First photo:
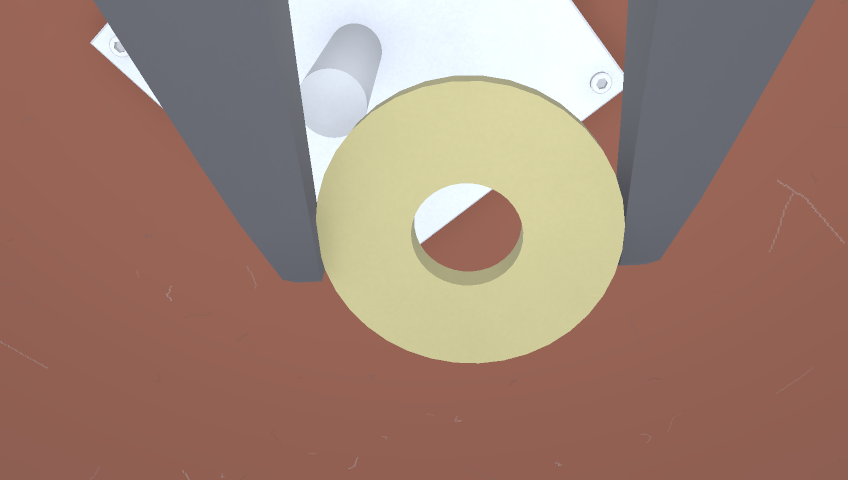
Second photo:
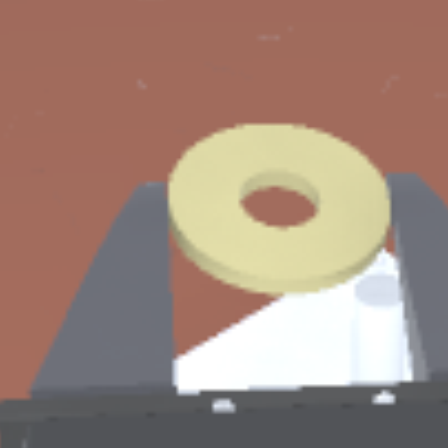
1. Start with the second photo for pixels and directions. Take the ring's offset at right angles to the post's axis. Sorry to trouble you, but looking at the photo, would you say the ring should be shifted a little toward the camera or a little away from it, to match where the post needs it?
toward

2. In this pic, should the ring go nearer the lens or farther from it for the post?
Nearer

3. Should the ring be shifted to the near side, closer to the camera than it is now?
Yes

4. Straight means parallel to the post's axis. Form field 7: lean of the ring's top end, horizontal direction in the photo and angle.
Right, 5°

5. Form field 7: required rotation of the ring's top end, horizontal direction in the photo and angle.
Left, 5°

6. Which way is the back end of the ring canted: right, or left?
It's canted right.

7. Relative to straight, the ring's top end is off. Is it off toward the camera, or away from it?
toward

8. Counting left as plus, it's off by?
24.8 mm
